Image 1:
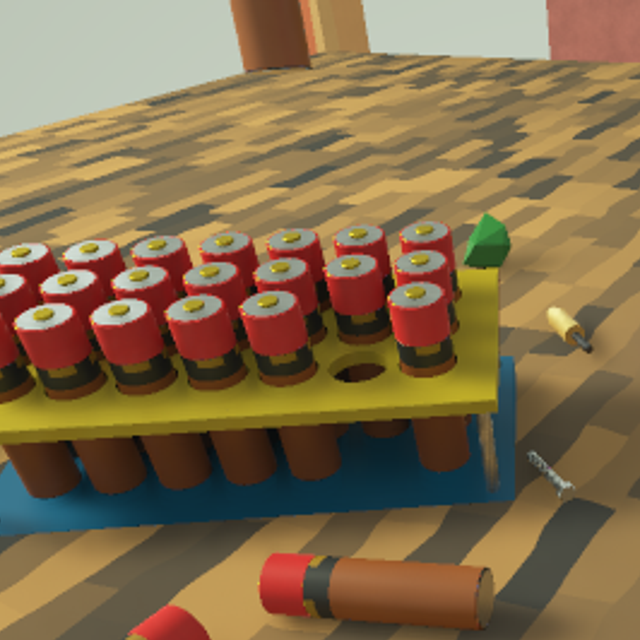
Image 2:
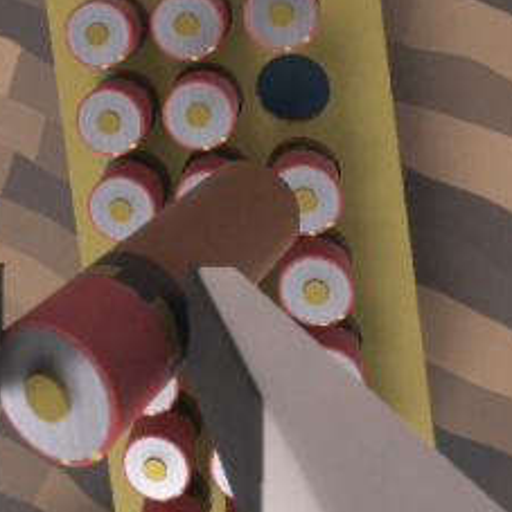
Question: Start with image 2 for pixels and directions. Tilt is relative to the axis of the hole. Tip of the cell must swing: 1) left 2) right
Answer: 1
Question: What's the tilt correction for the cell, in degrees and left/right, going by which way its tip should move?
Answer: 19° left
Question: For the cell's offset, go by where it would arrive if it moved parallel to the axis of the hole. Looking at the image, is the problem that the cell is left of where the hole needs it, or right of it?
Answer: It's left of it.
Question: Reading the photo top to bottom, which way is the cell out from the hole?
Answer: Toward the bottom
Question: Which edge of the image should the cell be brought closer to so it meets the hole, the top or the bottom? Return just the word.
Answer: top
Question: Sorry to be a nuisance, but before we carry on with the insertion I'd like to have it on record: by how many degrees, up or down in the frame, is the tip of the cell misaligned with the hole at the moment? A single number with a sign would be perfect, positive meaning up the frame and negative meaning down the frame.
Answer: +4°
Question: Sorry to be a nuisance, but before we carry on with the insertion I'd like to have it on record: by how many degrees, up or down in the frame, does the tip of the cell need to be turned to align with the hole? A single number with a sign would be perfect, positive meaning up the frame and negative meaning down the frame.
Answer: -4°
